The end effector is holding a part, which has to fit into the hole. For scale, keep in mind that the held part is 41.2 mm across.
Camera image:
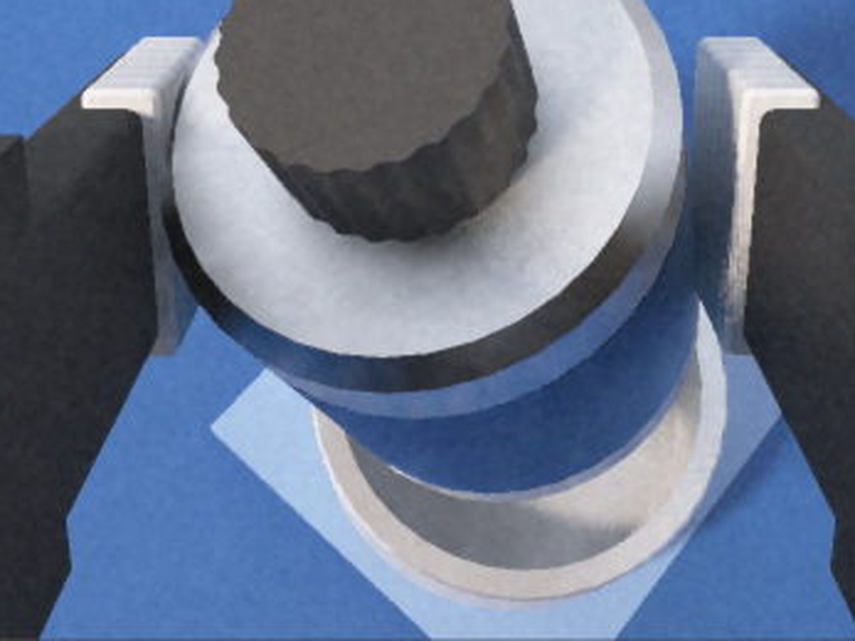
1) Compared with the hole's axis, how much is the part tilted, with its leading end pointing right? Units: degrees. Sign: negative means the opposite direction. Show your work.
Leading end at (506, 309)
50 mm back along its center line: (386, 84)
If it were straight, that would be at (559, 102)
The difference has a component of 171.7 px left
At about 14.07 px/mm, that's 171.7 / 14.07 = 12.2 mm
Its tail end leans asin(12.2 / 50) = 14° that way, so its leading end points right
=> 14

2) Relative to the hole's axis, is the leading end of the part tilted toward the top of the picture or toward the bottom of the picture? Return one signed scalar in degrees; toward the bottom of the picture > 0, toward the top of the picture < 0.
2

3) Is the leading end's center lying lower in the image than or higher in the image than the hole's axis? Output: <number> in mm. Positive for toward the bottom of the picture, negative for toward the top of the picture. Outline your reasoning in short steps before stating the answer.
Leading end at (506, 309), hole at (520, 376)
Gap along the axis ≈ 17.0 mm
Pushed straight in, it lands at (496, 349)
Its miss has a component of 26.7 px toward the top of the picture
Scale that way ≈ 8.19 px/mm
Offset = 26.7 / 8.19 = 3.3 mm
=> -3.3

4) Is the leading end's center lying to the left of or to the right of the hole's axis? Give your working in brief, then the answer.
Leading end at (506, 309), hole at (520, 376)
Gap along the axis ≈ 17.0 mm
Pushed straight in, it lands at (496, 349)
Its miss has a component of 23.6 px left
Scale that way ≈ 8.27 px/mm
Offset = 23.6 / 8.27 = 2.9 mm
=> left
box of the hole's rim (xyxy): [338, 207, 701, 569]
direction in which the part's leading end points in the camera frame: [0.21, 0.46, 0.86]
